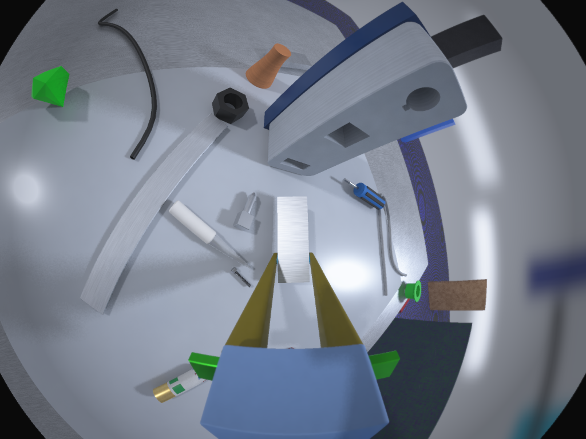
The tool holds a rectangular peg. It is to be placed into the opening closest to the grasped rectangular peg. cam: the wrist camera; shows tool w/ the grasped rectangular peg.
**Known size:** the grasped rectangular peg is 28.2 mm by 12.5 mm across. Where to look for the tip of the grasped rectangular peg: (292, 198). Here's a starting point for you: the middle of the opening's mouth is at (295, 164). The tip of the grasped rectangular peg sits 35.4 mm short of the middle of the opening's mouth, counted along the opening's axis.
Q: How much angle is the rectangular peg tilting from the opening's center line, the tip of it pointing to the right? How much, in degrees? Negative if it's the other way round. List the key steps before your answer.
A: Tip at (292, 198)
50 mm back along its center line: (293, 249)
If it were straight, that would be at (292, 249)
The difference has a component of 0.6 px to the right
At about 1.07 px/mm, that's 0.6 / 1.07 = 0.6 mm
Its back end leans asin(0.6 / 50) = 1° that way, so its tip points to the left
Answer: -1

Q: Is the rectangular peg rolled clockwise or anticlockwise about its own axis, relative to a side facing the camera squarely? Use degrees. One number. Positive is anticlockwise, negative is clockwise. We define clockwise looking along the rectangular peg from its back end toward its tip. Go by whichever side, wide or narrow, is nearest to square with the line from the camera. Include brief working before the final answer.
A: Across its tip, its midline runs from (277, 198) to (306, 198)
Square to the camera, that would run from (277, 198) to (306, 198)
So it's rolled about 0°
Answer: 0

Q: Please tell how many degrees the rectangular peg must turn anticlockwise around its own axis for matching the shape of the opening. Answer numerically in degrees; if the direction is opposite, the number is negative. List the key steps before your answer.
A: Across its tip, its midline runs from (277, 198) to (306, 198)
Matched to the opening, that would run from (280, 196) to (303, 200)
So it's rolled about 37° anticlockwise
Answer: -37

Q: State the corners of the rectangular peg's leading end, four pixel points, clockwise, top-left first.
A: (277, 196), (307, 196), (306, 200), (278, 200)

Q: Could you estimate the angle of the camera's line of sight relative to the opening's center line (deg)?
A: 64

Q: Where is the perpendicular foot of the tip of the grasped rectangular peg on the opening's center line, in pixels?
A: (296, 197)

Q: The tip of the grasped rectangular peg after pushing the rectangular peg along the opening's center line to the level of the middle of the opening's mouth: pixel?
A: (292, 165)
